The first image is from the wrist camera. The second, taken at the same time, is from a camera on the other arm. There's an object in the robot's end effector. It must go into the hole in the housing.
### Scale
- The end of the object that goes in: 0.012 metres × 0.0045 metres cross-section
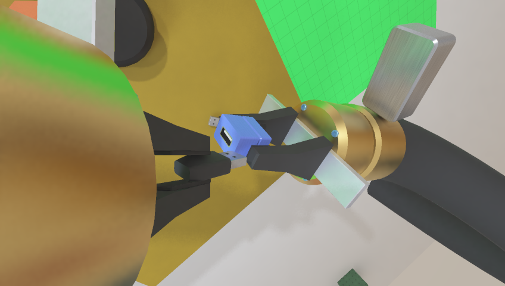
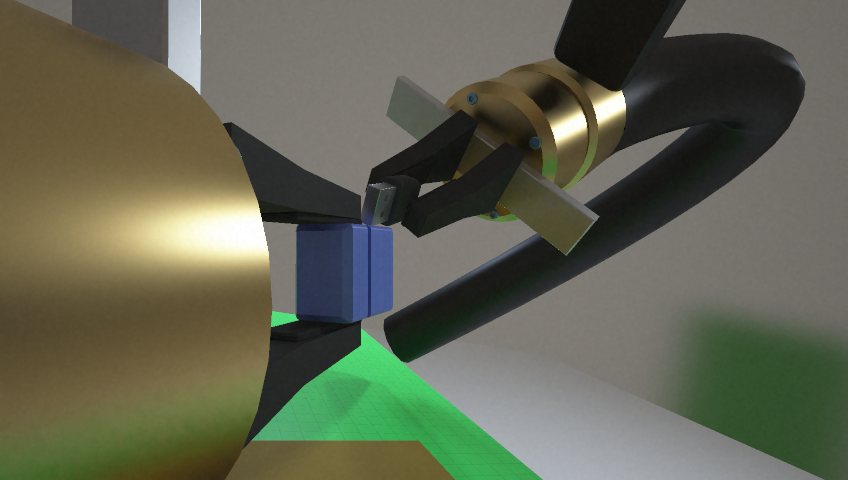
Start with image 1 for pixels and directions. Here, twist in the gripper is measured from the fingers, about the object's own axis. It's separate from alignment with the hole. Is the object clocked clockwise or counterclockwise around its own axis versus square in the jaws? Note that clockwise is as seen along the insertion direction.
Clockwise
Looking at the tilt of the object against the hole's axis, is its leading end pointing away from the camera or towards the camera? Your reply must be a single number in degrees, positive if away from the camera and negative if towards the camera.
+8
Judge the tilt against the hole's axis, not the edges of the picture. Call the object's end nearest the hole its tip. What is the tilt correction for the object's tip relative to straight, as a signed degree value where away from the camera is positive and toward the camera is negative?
-8°
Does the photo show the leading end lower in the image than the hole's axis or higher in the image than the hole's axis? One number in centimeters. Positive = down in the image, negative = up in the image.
+1.14
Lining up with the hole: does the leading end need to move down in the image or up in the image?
Up
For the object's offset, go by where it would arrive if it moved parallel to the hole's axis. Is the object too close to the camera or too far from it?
Too close
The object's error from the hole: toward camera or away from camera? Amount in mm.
Toward camera, 14.9 mm.
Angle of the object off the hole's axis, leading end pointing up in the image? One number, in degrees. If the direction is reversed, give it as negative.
+8
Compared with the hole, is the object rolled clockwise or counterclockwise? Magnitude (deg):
Counterclockwise, 21°
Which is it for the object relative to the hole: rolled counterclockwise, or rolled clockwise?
Counterclockwise
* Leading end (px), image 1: (238, 157)
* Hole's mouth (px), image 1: (226, 136)
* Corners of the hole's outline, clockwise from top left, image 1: (223, 126), (232, 139), (229, 146), (220, 133)
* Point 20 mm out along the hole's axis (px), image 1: (193, 135)
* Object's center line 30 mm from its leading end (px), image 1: (188, 169)
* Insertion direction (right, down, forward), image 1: [0.79, 0.02, 0.61]
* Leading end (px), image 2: (369, 205)
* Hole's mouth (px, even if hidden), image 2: (367, 268)
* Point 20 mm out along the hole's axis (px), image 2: (396, 265)
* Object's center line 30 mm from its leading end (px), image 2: (406, 197)
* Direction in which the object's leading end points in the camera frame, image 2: [-0.34, 0.19, -0.92]
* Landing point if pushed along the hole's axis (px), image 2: (367, 205)
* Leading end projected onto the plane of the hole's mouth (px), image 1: (240, 157)
